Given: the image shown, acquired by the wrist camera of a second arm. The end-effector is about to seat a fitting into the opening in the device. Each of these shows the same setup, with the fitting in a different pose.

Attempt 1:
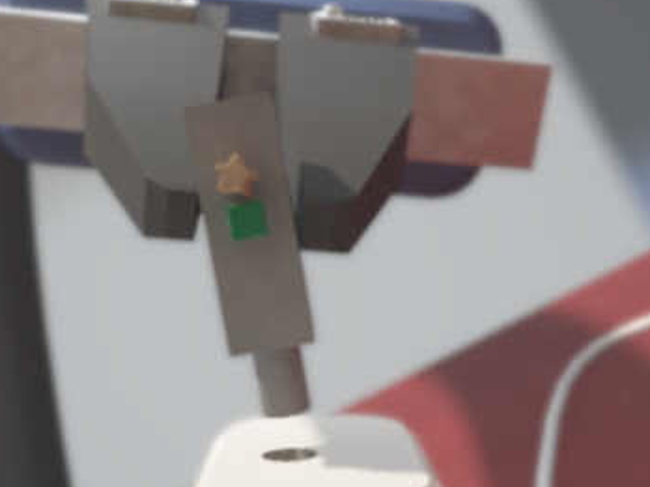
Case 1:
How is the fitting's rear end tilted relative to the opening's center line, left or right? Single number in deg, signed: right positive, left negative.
-8
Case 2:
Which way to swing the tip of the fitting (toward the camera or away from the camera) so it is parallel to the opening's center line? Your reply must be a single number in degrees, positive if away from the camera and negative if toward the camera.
-1
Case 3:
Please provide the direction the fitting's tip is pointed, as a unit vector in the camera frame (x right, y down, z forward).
[0.18, 0.98, 0.09]

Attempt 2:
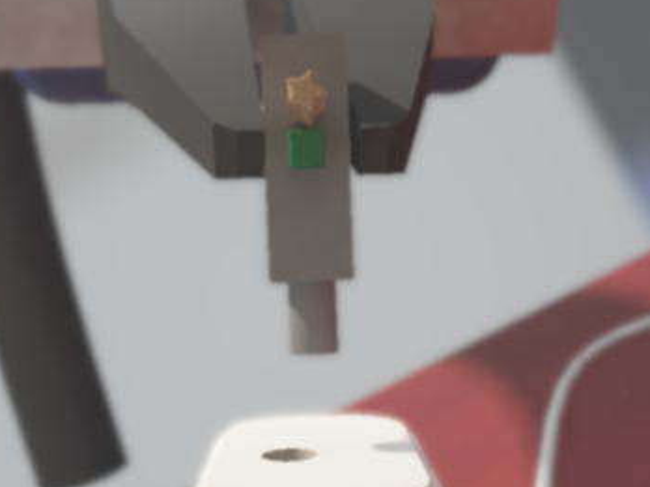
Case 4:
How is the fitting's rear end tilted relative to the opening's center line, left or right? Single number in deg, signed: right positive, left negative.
0
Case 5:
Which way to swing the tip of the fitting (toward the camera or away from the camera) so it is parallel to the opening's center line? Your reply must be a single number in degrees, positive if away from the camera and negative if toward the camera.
4
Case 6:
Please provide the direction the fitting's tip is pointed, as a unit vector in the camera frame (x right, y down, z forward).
[0.04, 1.00, 0.01]

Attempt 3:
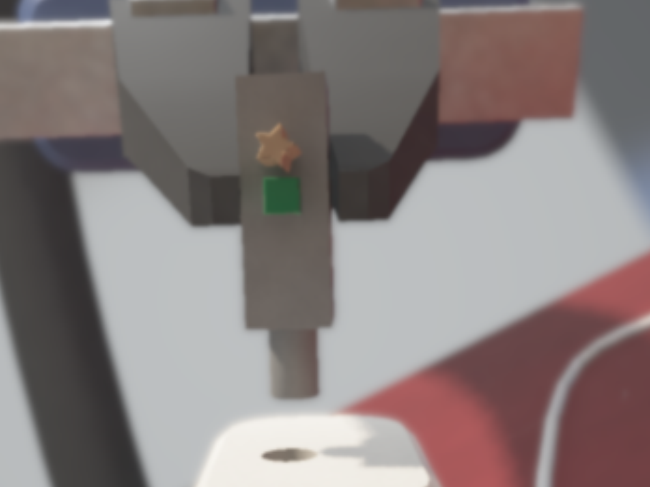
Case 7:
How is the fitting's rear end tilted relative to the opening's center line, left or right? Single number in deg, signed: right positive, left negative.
0
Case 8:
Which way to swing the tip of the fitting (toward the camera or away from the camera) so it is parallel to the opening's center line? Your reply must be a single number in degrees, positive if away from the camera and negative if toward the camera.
0
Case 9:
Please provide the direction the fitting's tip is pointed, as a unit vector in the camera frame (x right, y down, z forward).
[0.03, 1.00, 0.07]

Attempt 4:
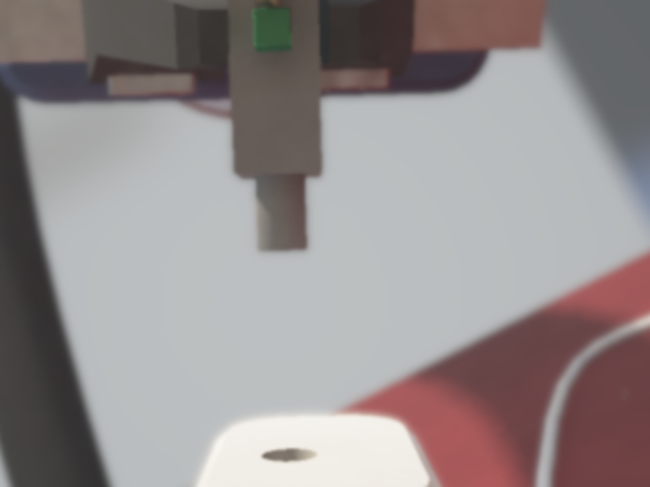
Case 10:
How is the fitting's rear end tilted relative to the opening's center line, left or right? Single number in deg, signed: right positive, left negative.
0
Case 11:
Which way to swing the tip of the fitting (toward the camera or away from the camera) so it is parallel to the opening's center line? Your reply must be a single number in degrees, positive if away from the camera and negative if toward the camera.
0
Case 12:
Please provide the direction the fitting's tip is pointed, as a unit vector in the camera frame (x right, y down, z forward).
[0.03, 1.00, 0.07]

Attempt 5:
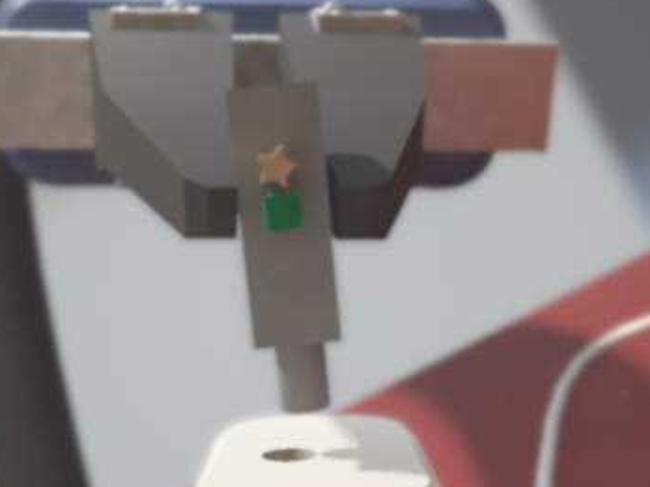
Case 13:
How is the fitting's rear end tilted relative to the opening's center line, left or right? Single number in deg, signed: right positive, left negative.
-4
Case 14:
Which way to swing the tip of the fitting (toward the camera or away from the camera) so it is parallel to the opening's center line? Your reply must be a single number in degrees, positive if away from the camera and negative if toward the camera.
-3
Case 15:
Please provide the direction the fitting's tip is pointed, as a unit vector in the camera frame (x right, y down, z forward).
[0.11, 0.99, 0.13]

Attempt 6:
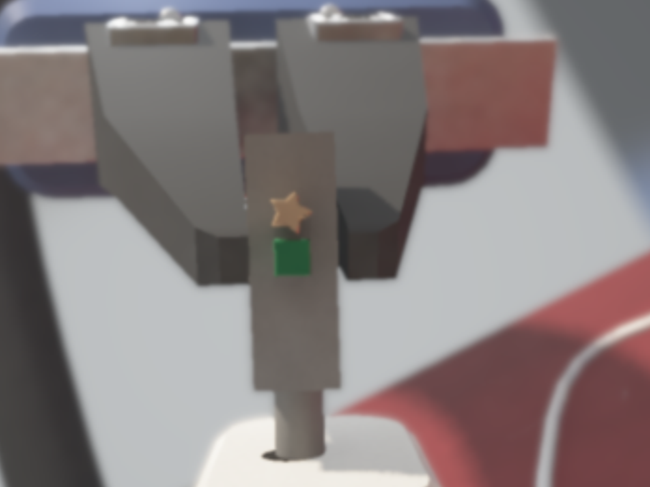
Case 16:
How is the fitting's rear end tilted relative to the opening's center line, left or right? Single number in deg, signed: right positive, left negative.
0
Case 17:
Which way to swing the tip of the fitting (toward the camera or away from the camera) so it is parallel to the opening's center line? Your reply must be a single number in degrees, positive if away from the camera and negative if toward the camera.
0
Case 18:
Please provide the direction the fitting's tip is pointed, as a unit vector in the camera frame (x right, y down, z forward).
[0.03, 1.00, 0.07]
